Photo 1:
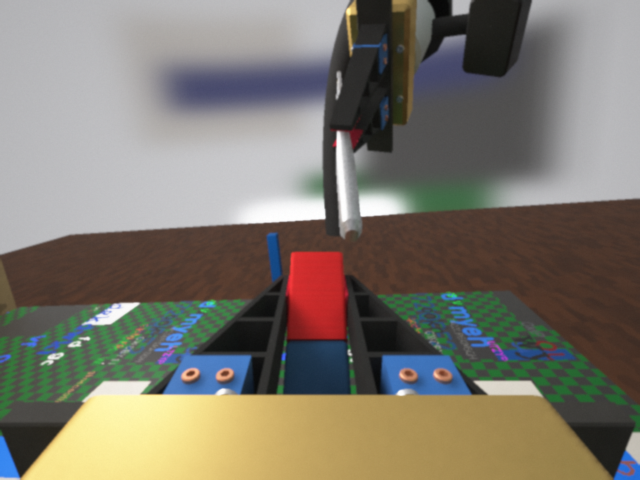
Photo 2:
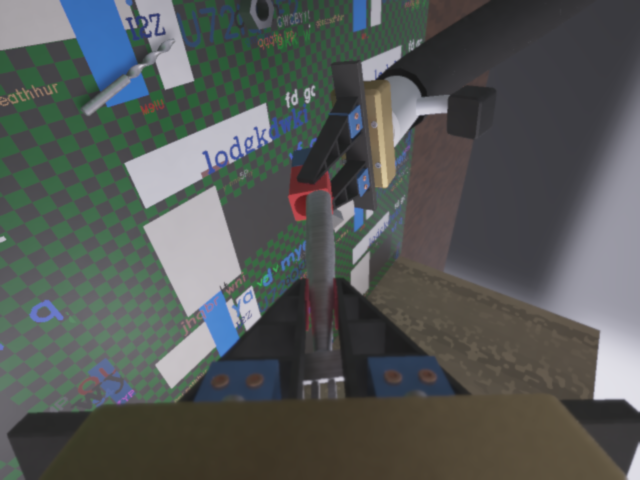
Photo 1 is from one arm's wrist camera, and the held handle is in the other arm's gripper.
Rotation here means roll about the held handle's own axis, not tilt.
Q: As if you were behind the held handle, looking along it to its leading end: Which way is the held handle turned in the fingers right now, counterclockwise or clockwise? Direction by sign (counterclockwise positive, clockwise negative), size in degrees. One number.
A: +10

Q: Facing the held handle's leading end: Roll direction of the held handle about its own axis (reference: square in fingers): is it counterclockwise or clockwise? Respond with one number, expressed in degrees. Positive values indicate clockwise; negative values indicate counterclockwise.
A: +10

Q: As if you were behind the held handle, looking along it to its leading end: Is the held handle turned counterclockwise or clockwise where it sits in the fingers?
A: counterclockwise
